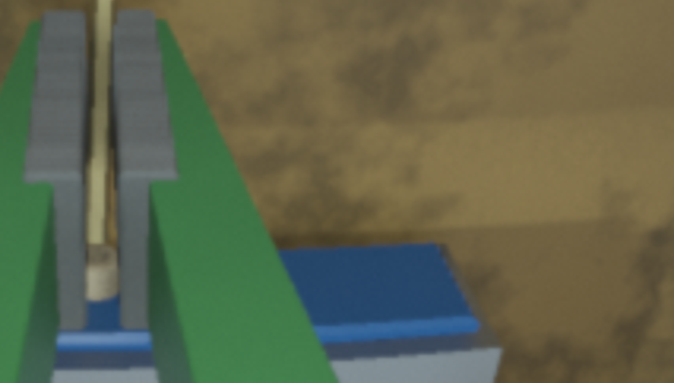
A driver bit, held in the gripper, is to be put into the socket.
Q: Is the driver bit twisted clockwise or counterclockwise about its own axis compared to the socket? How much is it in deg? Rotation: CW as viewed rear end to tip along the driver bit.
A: Can't tell exactly from this view: probably between 21° clockwise and 31° counterclockwise. A closer look or another angle would help.

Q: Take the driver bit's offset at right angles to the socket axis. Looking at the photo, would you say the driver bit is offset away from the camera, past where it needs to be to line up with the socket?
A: Yes

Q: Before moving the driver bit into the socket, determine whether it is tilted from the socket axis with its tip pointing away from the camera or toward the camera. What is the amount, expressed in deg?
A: Toward, 6°
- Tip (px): (96, 240)
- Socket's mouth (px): (96, 255)
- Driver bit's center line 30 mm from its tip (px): (103, 36)
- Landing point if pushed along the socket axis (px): (96, 248)
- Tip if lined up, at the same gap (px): (96, 247)
